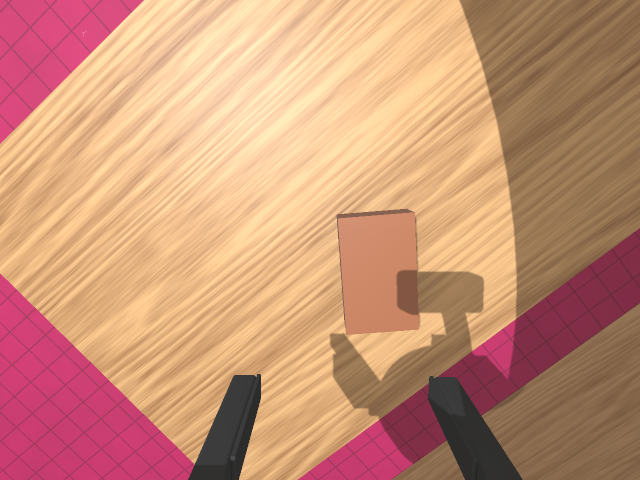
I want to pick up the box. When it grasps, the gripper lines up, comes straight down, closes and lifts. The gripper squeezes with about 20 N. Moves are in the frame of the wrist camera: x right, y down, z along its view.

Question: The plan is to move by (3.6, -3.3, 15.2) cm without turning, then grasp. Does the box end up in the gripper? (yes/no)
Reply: yes

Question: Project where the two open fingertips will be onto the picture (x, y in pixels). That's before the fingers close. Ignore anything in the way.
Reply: (337, 269) and (418, 270)
